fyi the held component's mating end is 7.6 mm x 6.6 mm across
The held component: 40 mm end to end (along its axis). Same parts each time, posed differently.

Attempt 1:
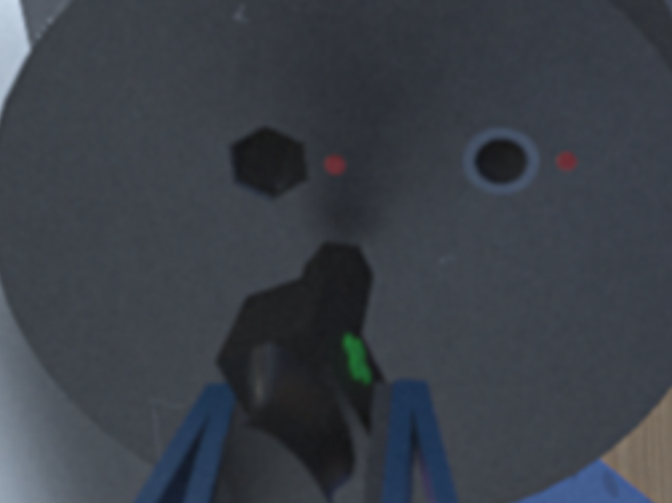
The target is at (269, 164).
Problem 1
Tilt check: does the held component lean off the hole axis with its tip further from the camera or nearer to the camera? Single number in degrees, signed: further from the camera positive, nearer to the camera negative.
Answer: +3.2
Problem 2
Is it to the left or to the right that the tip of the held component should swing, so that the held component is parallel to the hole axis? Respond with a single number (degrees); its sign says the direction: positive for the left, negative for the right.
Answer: +2.4
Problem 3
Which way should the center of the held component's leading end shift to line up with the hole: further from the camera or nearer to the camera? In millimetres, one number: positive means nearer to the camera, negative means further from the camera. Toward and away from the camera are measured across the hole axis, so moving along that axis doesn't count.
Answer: +8
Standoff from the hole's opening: 5 mm

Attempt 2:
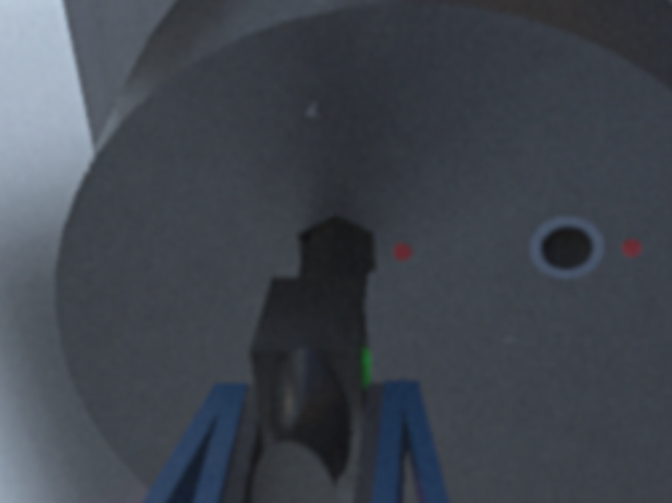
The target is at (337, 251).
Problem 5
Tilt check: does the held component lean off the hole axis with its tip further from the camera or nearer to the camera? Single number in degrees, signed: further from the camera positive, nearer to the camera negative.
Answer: 0.0
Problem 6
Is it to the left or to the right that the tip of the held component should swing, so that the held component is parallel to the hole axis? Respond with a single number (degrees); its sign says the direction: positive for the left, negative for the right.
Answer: 0.0
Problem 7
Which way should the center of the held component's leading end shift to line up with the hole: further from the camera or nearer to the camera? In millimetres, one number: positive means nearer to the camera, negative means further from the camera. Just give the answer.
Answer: 0
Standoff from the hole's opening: 1 mm

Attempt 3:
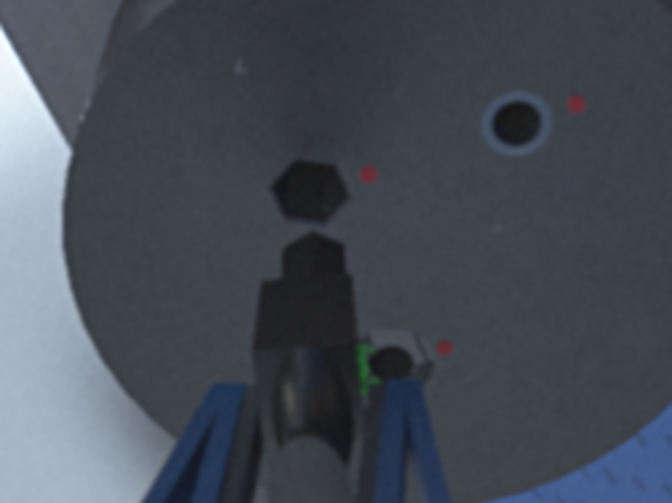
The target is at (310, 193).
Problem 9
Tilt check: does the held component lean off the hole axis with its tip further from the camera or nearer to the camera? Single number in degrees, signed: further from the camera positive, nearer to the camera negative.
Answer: +0.1
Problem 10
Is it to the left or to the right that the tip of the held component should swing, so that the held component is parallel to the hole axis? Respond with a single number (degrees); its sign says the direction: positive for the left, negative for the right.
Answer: -0.2
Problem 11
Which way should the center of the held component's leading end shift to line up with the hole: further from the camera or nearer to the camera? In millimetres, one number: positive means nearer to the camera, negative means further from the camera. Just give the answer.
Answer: +2
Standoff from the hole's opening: 11 mm

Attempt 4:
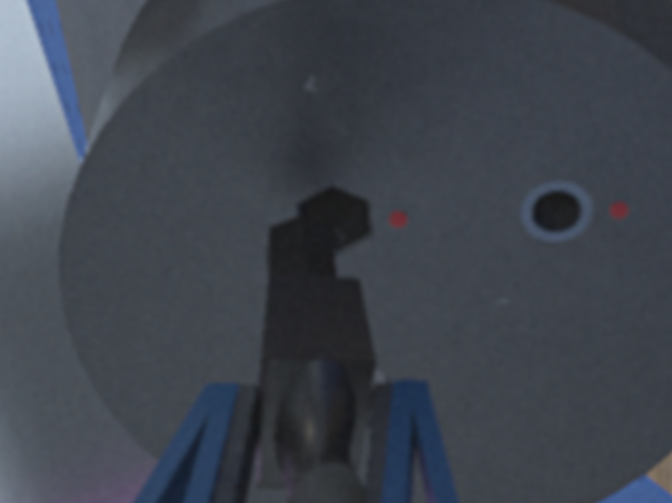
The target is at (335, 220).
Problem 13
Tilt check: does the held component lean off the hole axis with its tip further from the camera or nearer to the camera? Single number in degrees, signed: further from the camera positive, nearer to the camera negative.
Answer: -2.9
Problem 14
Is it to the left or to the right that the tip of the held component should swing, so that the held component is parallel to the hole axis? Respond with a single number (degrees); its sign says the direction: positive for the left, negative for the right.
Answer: -6.4
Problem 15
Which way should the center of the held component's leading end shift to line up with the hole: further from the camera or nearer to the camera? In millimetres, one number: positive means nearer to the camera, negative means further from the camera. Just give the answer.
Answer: -2
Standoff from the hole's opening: 7 mm
